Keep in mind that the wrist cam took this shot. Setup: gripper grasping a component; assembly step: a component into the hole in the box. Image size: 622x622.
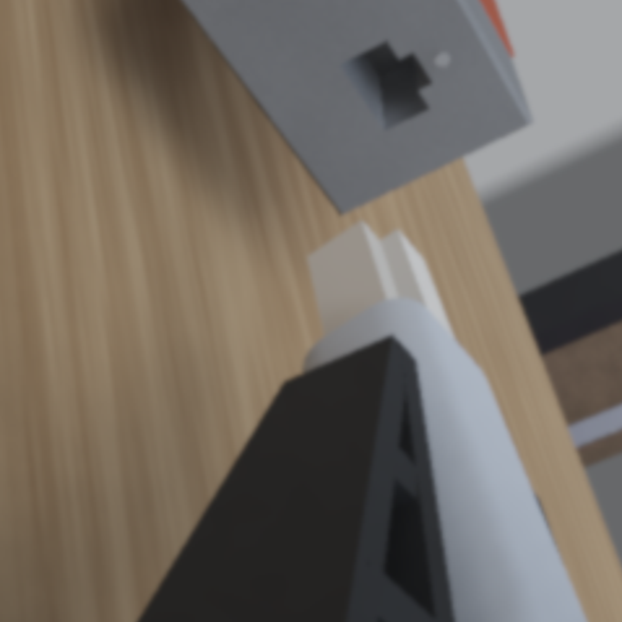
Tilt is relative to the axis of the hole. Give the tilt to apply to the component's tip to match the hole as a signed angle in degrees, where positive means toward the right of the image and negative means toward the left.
+9°
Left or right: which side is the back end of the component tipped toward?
Right
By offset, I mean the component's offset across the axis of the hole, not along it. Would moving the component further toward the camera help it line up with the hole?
Yes
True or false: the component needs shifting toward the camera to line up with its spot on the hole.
True
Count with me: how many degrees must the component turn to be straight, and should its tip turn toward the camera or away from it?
4 degrees, toward the camera.
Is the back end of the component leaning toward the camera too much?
Yes
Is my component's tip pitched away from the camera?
Yes.
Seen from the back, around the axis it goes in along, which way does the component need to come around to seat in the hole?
Clockwise
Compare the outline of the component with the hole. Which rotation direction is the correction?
Clockwise
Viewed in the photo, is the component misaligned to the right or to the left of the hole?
Left
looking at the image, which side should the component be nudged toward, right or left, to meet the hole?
right
